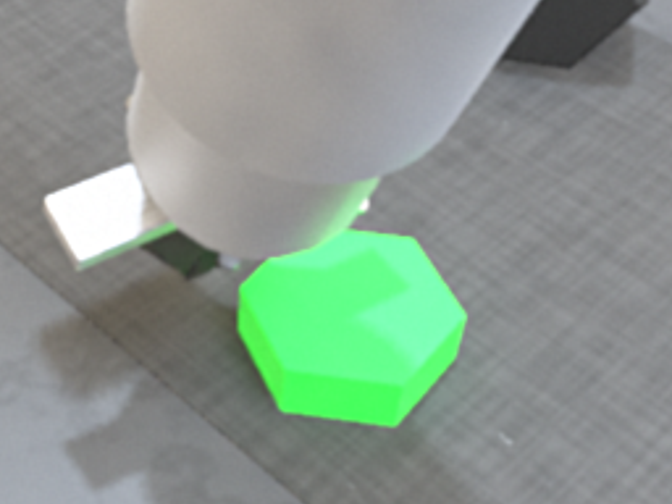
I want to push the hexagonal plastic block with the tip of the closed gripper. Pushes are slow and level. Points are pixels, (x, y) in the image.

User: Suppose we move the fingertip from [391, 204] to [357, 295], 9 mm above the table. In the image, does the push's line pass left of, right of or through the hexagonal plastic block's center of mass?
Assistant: Through it

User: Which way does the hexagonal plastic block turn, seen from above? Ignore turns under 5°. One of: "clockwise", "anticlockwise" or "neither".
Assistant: neither
